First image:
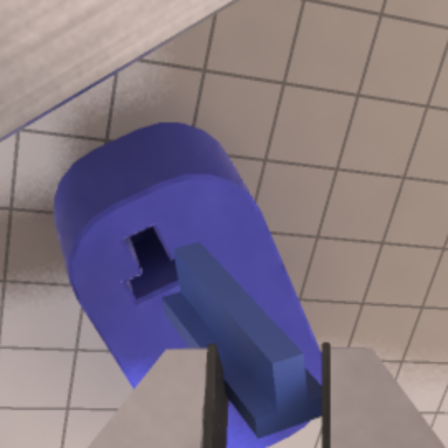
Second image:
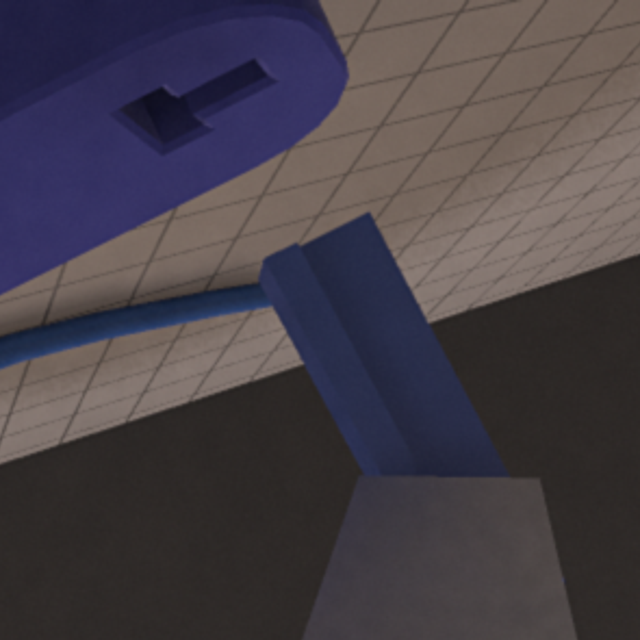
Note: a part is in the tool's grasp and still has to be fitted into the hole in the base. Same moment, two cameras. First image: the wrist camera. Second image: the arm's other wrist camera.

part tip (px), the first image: [191, 275]
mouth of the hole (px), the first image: [153, 261]
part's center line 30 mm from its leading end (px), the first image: [283, 383]
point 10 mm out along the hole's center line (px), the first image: [167, 297]
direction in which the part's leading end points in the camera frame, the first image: [-0.45, -0.50, 0.74]
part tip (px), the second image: [314, 242]
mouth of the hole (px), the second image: [202, 102]
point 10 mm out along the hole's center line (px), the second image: [259, 226]
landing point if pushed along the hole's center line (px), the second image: [250, 105]
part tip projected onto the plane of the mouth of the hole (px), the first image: [173, 234]
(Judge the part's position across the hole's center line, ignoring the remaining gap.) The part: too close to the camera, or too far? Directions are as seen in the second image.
Too far
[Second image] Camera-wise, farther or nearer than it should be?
Farther
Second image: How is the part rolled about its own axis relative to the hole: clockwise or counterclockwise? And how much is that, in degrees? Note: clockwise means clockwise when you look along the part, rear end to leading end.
clockwise, 16.3°
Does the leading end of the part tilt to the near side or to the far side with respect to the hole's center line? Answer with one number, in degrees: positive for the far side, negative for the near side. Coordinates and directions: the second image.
-8.8
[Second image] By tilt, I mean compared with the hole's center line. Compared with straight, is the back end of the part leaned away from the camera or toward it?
Away from the camera
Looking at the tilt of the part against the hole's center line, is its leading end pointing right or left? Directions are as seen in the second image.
left
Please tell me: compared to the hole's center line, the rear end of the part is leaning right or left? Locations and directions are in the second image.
right
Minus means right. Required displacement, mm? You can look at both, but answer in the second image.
3.2 mm
